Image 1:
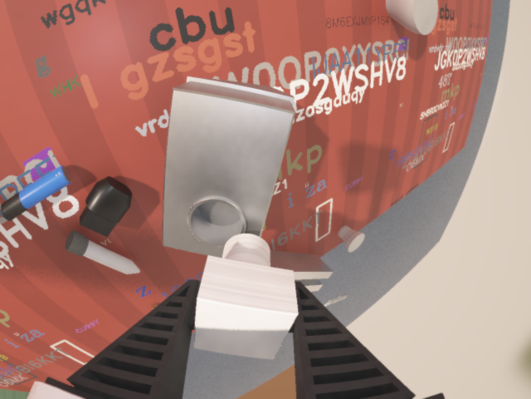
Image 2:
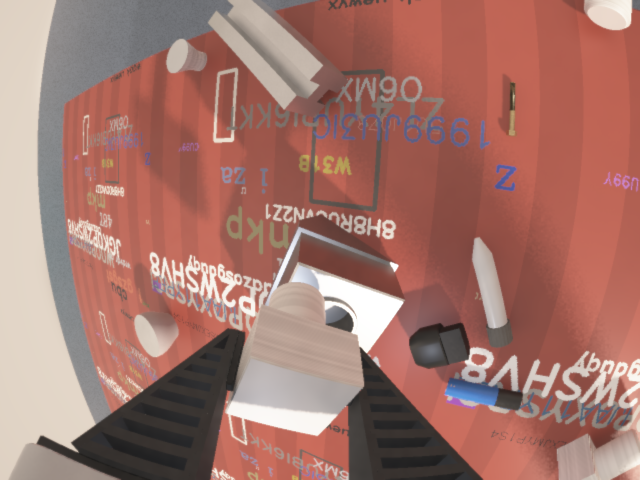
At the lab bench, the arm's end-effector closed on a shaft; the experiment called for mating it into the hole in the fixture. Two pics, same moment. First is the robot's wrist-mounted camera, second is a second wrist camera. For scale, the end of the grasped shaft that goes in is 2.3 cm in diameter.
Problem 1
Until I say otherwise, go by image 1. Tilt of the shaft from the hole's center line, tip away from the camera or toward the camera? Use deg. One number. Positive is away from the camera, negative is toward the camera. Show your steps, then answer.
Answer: If it were straight, the shaft would be seen about 41° from end-on
It's seen about 39° from end-on
Its rear end leans 41 - 39 = 2° toward the camera, so its tip points away from the camera
Answer: 2
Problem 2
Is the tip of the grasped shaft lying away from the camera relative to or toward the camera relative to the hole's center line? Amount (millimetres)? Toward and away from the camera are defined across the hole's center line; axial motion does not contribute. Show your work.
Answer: Image 1: tip at (247, 249), hole at (216, 224)
Image 2: tip at (297, 301), hole at (325, 325)
Let g be the gap along the axis, d the offset away from image 1's camera, and s the offset to the right in image 1
s ≈ 17.2 mm
In image 1 it looks 8.4 mm out along the axis: 0.6 g + 0.8 d - 0.09 s = 8.4
In image 2 it looks -10.6 mm out along the axis: 0.66 g - 0.68 d - 0.3 s = -10.6
Solving: g = 2.6 mm, d = 10.5 mm
Answer: Away, 10.5 mm
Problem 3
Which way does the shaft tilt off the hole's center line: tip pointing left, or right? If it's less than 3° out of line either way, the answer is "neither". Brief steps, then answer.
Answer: Tip at (247, 249)
50 mm back along its center line: (240, 334)
If it were straight, that would be at (240, 336)
The difference has a component of 0.7 px left
At about 2.72 px/mm, that's 0.7 / 2.72 = 0.3 mm
Its rear end leans asin(0.3 / 50) = 0° that way
Answer: neither
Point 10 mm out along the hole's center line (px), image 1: (212, 237)
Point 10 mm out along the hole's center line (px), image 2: (326, 341)
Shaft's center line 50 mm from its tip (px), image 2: (289, 402)
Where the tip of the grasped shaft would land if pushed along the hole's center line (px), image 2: (297, 297)
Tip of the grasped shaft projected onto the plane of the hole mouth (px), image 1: (247, 246)
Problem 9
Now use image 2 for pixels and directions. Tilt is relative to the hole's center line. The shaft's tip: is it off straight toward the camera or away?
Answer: Toward, by 2°.
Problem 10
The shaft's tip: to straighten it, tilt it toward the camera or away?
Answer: Away, by 2°.
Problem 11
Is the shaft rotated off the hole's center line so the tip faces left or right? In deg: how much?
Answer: 0°
